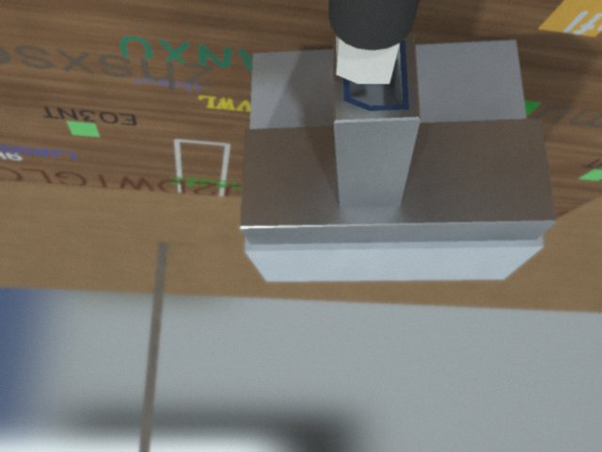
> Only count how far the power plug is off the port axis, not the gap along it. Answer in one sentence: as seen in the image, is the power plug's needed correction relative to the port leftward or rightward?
Its needed correction is rightward.
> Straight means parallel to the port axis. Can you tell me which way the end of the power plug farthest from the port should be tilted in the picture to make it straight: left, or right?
Left
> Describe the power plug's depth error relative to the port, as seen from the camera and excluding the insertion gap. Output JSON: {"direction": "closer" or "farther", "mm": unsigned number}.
{"direction": "farther", "mm": 1}
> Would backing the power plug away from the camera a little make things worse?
Yes
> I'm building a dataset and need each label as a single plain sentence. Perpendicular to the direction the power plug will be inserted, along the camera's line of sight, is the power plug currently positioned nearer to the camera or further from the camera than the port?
It is positioned further from the camera.
